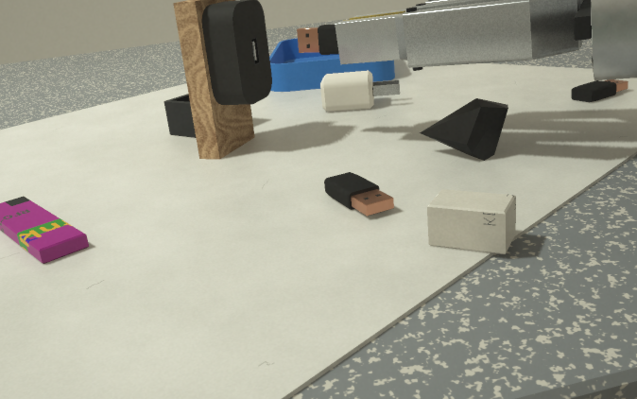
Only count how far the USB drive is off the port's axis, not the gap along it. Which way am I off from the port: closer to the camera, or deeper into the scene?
Deeper into the scene.
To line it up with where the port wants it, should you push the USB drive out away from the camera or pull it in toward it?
Pull in
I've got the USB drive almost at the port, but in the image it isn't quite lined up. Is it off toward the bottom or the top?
top
